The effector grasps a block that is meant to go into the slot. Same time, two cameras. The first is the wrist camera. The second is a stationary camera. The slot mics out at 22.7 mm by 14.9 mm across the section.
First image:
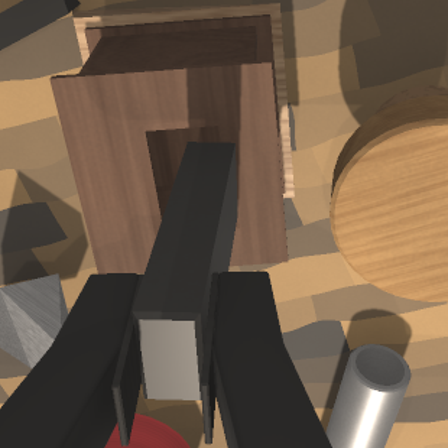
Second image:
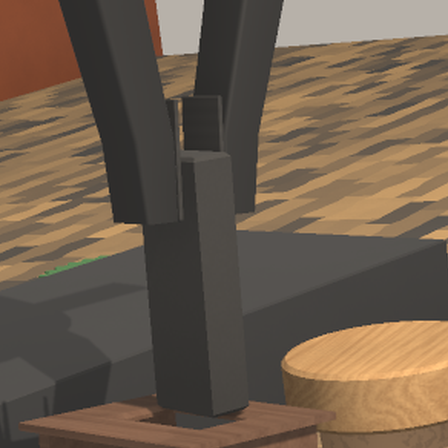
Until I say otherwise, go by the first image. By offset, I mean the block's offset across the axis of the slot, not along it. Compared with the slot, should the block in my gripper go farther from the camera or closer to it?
It should go farther from the camera.

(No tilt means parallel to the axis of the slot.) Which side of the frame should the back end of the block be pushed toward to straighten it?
Right

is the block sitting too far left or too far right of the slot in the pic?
too far right

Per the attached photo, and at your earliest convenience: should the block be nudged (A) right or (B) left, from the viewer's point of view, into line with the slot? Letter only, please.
B

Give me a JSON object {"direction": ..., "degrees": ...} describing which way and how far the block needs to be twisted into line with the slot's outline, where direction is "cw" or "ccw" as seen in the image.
{"direction": "ccw", "degrees": 4}

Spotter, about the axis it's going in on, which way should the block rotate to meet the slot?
Counterclockwise

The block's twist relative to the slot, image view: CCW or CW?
CW

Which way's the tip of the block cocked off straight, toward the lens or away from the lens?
Toward

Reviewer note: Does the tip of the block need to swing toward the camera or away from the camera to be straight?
The tip needs to swing 2° away from the camera.

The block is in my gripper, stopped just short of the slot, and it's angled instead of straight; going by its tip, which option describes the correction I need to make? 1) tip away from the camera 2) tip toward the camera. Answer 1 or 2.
1
